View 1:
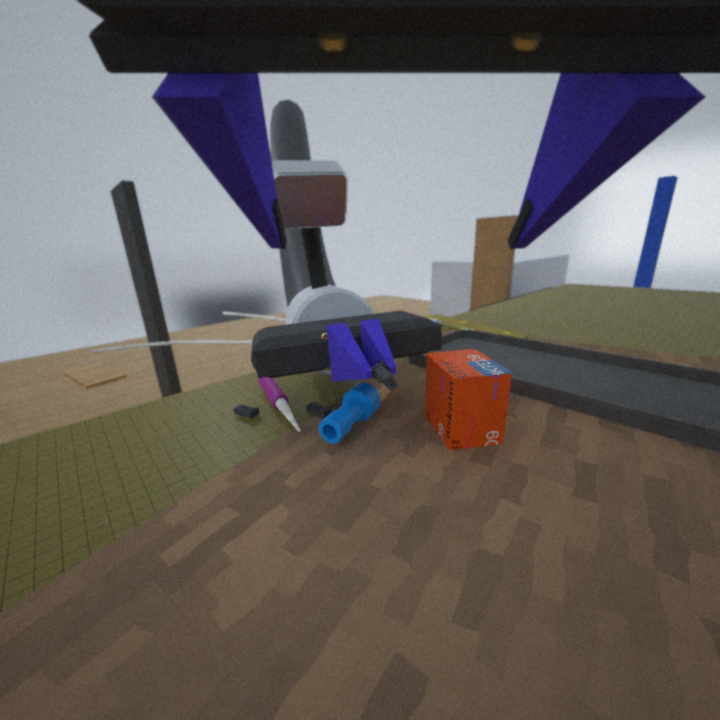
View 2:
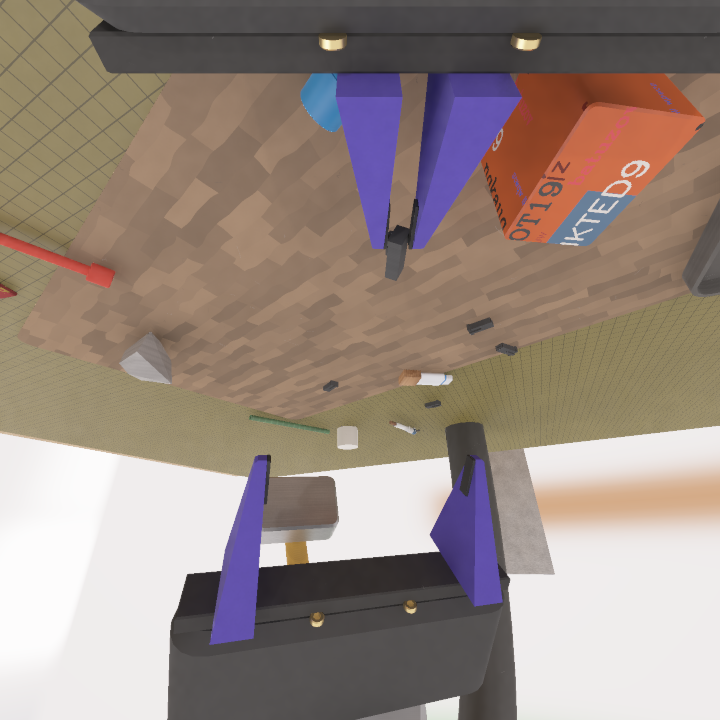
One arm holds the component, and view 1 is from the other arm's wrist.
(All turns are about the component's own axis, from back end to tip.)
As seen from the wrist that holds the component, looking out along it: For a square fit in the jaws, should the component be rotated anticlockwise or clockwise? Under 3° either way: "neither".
Anticlockwise
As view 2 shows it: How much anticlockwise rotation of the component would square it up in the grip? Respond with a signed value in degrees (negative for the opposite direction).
+25.0
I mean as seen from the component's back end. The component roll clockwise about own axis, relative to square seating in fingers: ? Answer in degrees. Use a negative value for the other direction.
+25.0
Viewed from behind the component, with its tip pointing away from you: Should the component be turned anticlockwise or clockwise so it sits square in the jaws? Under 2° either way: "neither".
Anticlockwise
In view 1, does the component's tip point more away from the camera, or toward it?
Toward
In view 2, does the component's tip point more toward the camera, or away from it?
Away
